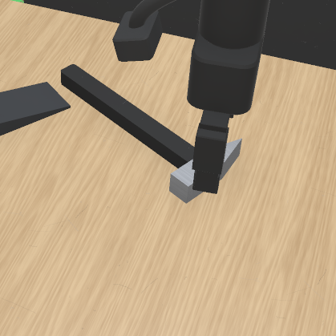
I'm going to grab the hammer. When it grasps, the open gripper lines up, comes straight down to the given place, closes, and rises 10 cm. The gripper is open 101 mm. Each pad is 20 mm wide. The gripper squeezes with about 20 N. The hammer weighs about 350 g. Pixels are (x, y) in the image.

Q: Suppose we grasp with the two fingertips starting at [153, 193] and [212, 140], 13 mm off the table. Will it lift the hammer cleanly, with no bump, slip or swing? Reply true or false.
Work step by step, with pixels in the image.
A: Way in: clear.
The fingers overlap it by 11 mm from their tips.
Width at the pads: 54 mm
Once gripped, the pads press on it about 10° from head-on.
Weight: about 350 g
Center of mass: [193, 163], 8 mm horizontally from the middle of where it's gripped
The pads can hold that.
Answer: true
